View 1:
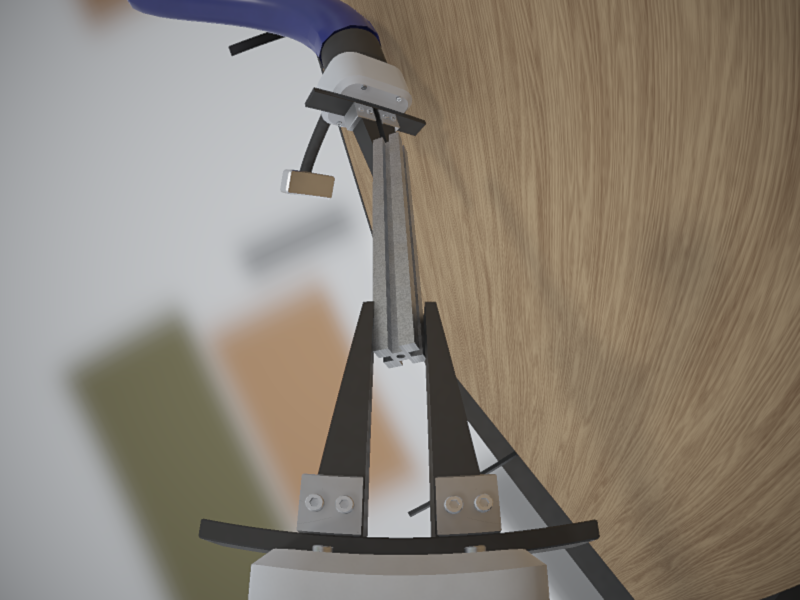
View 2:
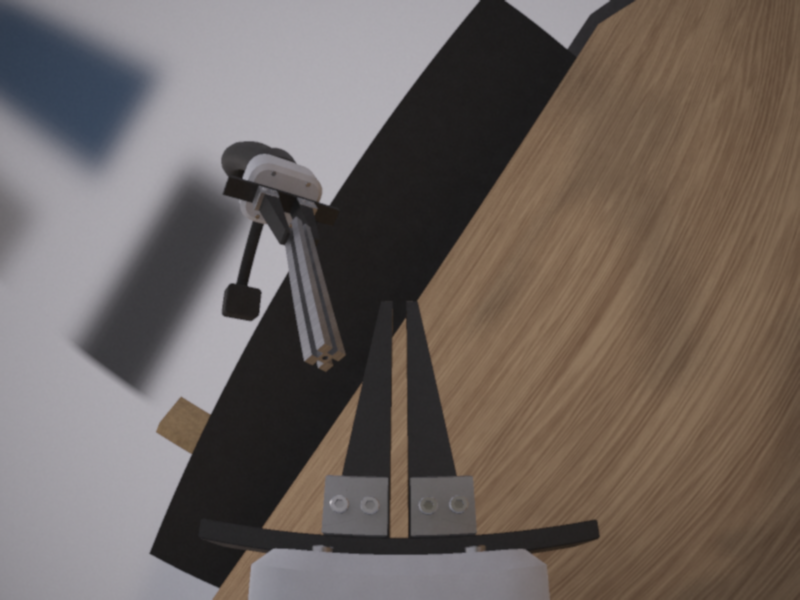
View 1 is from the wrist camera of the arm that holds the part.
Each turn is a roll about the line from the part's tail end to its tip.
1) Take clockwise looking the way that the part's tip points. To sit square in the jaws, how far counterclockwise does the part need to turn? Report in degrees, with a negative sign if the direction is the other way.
-20

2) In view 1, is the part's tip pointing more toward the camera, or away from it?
away

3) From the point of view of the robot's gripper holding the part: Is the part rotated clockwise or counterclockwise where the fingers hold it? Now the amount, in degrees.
20° counterclockwise
